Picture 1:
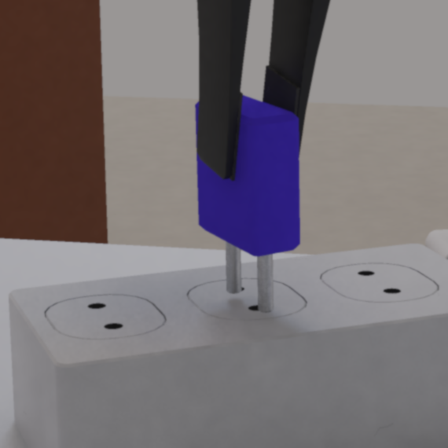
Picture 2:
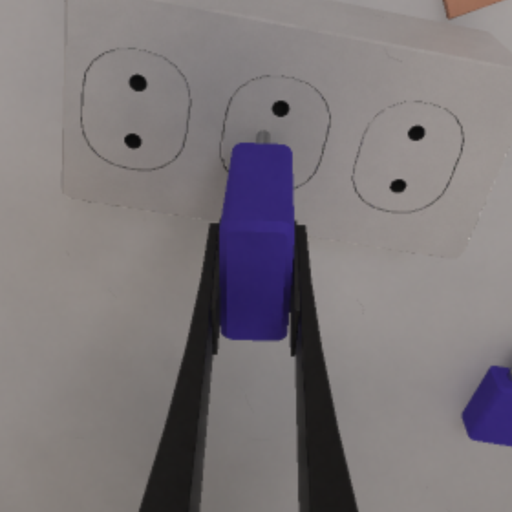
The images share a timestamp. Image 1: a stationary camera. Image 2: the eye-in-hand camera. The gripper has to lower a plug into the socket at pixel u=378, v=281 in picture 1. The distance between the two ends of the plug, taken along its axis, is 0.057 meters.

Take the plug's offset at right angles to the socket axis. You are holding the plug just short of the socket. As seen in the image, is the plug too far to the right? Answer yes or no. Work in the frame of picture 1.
No
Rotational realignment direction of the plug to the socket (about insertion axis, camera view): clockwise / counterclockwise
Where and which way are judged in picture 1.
clockwise
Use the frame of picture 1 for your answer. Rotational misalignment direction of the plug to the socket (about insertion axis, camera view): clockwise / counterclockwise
counterclockwise
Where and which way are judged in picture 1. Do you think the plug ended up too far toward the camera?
Yes
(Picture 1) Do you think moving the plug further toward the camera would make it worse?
Yes
